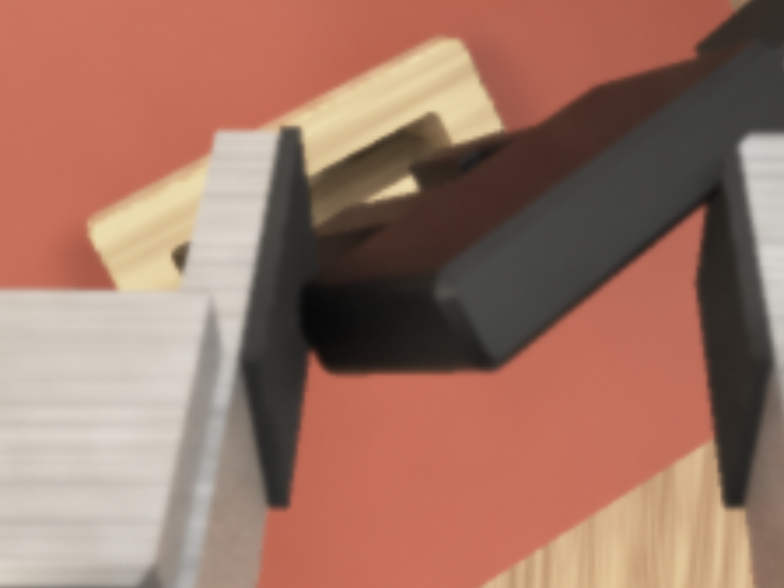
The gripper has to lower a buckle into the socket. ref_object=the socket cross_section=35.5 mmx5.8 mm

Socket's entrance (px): [316, 199]
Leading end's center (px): [330, 245]
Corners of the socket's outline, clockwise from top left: [167, 251], [436, 108], [457, 150], [191, 295]
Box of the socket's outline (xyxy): [167, 108, 457, 295]
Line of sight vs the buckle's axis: 27.6 deg
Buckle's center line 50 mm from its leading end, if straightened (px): [461, 354]
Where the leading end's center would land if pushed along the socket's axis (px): [292, 213]
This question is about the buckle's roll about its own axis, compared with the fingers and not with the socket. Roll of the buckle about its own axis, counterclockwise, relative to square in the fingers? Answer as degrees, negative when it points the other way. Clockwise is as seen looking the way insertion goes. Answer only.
34.1
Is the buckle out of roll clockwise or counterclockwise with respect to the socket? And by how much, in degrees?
Counterclockwise, 0.6 deg
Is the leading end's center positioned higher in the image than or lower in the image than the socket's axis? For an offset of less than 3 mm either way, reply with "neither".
neither
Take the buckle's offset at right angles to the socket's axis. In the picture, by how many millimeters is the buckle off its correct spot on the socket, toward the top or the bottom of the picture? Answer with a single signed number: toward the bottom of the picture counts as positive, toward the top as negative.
+1.5 mm
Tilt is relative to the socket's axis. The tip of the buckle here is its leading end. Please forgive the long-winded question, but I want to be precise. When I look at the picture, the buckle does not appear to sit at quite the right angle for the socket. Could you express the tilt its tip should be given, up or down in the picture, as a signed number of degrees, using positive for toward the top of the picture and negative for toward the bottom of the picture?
+12.0°
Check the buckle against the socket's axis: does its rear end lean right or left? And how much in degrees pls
Right, 17.4 deg
